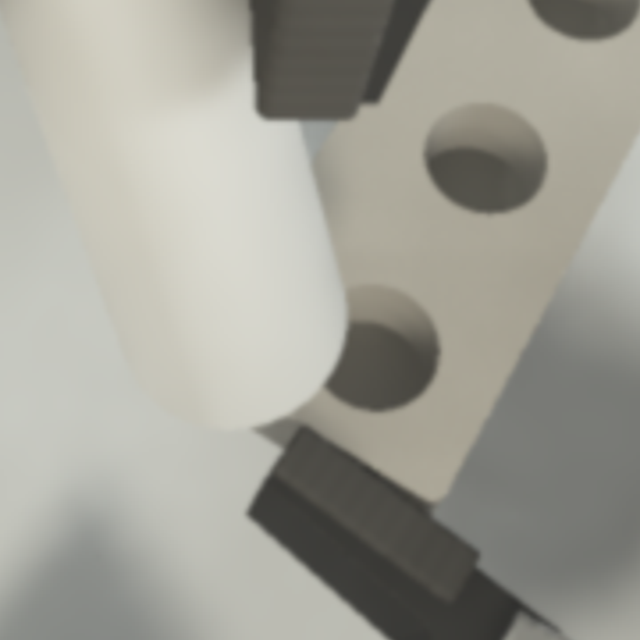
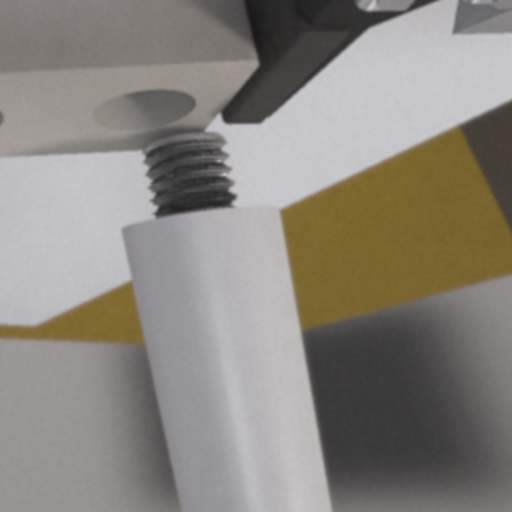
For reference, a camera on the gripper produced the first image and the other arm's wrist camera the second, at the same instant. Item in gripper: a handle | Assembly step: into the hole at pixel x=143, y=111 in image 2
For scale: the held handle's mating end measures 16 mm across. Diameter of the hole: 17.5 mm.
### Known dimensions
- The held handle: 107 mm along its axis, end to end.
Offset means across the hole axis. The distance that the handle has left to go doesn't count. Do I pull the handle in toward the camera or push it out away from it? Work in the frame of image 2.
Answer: Pull it in toward the camera, 16.3 mm.
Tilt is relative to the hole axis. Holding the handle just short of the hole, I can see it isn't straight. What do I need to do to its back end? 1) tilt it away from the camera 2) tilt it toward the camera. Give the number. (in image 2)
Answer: 2
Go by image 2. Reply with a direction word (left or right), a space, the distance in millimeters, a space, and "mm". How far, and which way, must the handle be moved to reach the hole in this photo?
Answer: left 5.8 mm
